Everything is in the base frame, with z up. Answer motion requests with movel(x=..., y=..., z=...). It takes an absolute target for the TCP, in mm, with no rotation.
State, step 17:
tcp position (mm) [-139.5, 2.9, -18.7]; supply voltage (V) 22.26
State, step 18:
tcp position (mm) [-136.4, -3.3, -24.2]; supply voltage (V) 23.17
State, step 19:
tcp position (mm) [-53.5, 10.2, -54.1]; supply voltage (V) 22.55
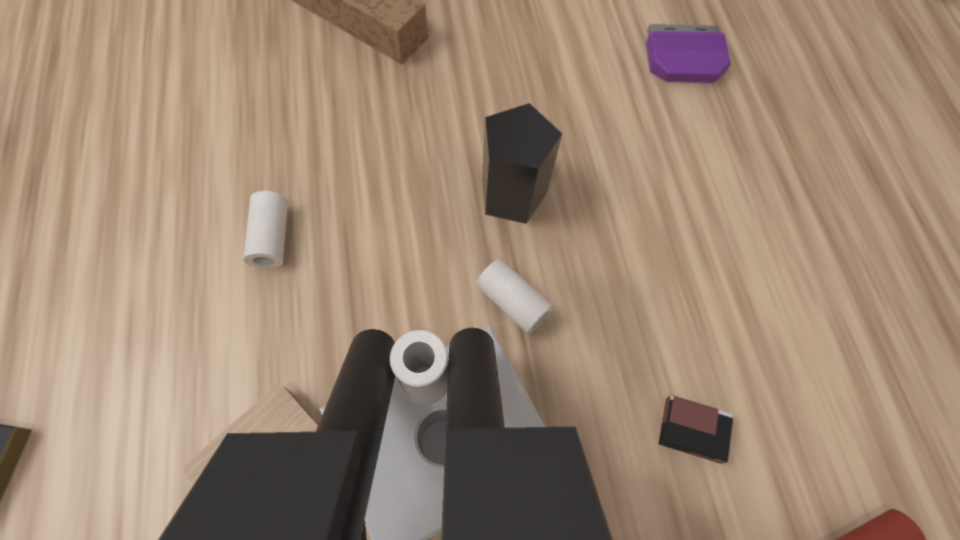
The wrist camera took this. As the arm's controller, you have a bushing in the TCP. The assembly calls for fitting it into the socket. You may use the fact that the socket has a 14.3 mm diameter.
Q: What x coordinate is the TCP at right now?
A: -53.5 mm
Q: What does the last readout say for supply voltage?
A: 22.55 V
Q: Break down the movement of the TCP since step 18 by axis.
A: [82.9, 13.5, -29.9]
